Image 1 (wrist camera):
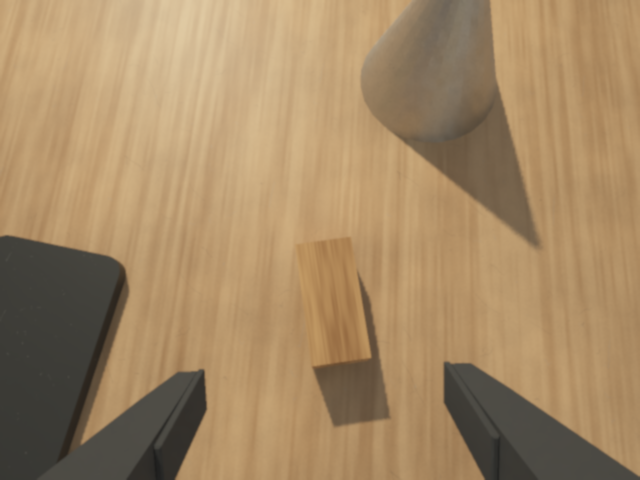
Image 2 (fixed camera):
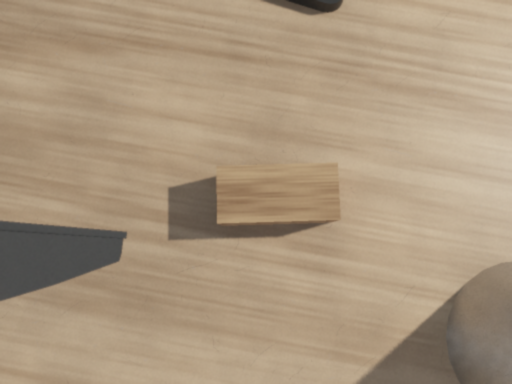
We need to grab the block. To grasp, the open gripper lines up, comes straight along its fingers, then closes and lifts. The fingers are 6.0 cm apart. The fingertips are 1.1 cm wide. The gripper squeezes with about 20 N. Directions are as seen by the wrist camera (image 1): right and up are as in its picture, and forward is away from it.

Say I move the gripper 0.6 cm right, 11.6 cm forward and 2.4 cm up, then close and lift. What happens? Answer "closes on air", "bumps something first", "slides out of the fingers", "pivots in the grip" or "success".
closes on air
